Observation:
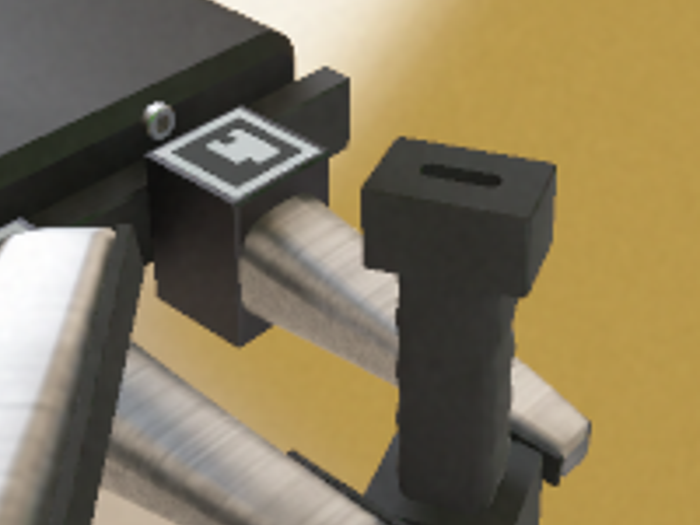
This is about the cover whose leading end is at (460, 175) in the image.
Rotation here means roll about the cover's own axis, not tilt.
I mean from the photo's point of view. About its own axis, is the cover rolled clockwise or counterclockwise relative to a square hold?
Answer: counterclockwise
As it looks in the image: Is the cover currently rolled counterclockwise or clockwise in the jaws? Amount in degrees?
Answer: counterclockwise, 21°
